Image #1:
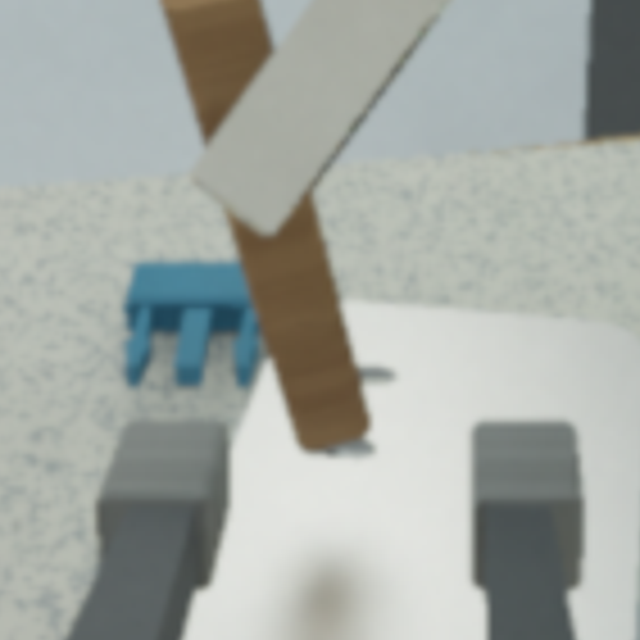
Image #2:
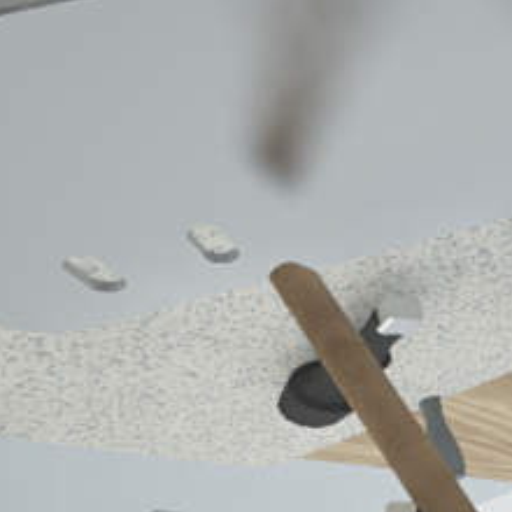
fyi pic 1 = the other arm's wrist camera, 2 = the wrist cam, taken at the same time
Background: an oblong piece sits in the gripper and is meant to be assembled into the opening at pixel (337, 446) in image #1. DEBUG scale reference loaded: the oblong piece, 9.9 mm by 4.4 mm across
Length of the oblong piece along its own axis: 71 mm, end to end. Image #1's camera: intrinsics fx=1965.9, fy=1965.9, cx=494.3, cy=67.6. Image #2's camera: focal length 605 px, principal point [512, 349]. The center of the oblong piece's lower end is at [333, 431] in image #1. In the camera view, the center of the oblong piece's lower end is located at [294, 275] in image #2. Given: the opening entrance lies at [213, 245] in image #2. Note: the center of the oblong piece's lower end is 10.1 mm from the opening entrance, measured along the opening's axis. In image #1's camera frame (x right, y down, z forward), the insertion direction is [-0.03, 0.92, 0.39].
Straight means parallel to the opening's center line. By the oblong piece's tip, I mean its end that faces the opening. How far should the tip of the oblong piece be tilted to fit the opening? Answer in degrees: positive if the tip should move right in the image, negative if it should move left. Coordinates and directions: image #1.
-10°
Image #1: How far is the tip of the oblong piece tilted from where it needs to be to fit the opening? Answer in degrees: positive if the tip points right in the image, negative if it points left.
+10°
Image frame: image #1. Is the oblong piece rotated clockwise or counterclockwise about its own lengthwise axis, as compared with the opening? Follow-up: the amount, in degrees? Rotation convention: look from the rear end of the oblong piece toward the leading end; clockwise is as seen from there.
18° counterclockwise
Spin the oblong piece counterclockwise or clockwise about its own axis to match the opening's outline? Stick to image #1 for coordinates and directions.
Clockwise
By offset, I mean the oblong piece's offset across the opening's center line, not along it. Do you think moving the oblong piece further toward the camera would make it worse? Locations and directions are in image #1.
Yes
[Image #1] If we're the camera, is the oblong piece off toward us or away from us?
toward us
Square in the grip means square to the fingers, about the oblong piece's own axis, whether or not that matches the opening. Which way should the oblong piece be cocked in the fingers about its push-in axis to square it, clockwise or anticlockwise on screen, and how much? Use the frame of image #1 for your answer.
clockwise, 13°
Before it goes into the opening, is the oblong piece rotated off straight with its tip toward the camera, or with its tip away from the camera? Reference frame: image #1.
It's rotated with its tip away from the camera.
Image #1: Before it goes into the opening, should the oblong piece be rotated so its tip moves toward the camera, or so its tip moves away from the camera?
It should be rotated so its tip moves toward the camera.
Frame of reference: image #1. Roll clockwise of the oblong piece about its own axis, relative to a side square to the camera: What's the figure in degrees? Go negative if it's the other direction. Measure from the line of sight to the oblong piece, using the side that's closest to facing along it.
3
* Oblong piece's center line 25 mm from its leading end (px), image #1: [295, 296]
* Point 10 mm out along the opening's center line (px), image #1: [336, 381]
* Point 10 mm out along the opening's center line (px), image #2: [221, 301]
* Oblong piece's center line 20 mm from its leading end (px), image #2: [366, 385]
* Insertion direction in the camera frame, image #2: [-0.28, -0.89, 0.36]
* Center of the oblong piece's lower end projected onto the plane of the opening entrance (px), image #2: [283, 220]
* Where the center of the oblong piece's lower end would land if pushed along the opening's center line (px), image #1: [334, 499]
